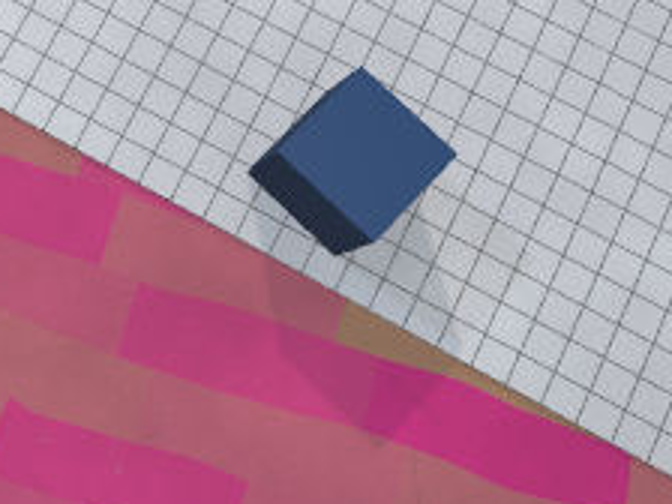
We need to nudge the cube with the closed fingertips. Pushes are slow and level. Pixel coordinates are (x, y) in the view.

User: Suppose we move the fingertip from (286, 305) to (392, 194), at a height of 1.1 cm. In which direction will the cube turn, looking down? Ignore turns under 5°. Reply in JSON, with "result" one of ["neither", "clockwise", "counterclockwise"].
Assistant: {"result": "counterclockwise"}
